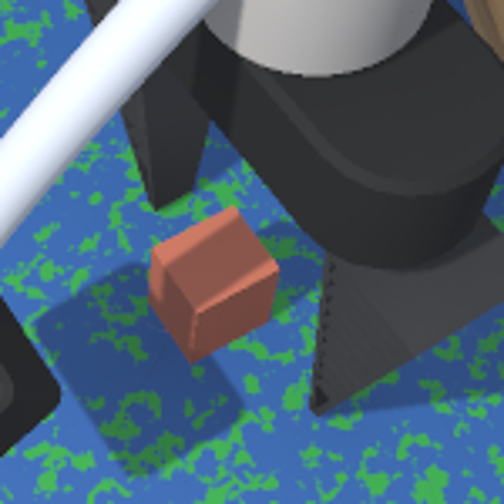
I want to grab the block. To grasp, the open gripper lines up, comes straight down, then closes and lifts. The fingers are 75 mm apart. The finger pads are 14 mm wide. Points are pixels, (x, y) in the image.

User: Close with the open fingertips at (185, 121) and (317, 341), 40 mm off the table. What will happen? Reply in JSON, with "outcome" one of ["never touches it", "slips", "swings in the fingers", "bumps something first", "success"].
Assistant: {"outcome": "never touches it"}
